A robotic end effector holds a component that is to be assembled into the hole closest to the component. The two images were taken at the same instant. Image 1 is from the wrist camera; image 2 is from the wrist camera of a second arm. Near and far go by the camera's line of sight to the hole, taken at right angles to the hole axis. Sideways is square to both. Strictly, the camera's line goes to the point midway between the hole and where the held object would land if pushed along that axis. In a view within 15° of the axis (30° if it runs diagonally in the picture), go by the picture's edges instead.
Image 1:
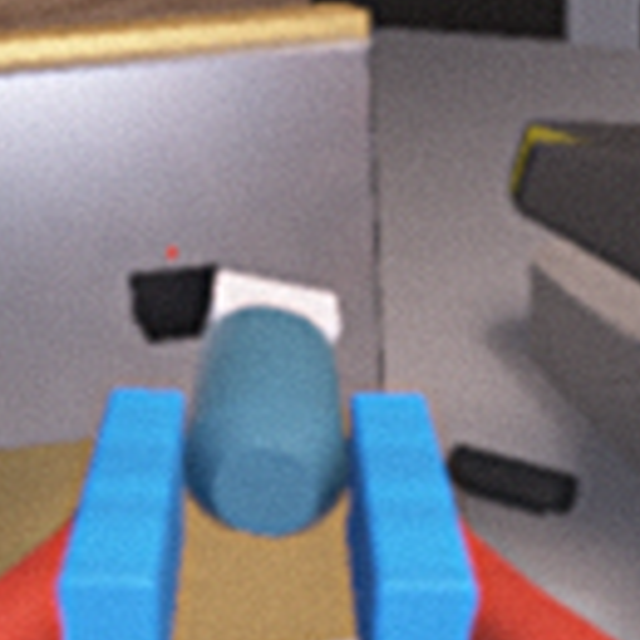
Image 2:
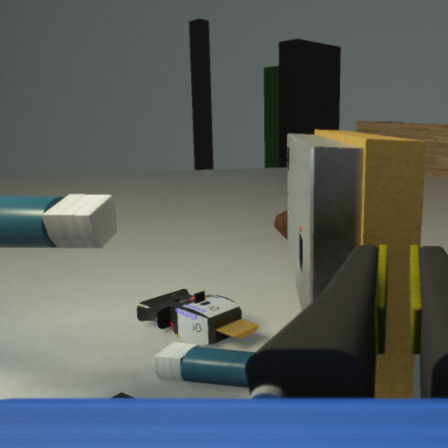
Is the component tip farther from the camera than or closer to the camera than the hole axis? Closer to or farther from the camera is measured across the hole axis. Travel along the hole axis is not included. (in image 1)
closer
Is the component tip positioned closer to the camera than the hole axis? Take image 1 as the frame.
yes
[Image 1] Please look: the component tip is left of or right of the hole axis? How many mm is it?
right, 10.5 mm
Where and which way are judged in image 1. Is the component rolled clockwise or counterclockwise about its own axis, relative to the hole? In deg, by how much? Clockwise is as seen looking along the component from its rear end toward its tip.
clockwise, 15 deg
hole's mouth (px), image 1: (176,304)
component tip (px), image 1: (266,329)
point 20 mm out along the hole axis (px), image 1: (190,337)
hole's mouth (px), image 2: (300,252)
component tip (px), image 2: (105,222)
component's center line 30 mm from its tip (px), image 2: (7,221)
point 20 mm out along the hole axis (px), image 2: (246,254)
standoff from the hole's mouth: 64.3 mm
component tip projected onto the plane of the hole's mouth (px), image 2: (302,220)
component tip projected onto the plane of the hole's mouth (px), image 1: (200,224)
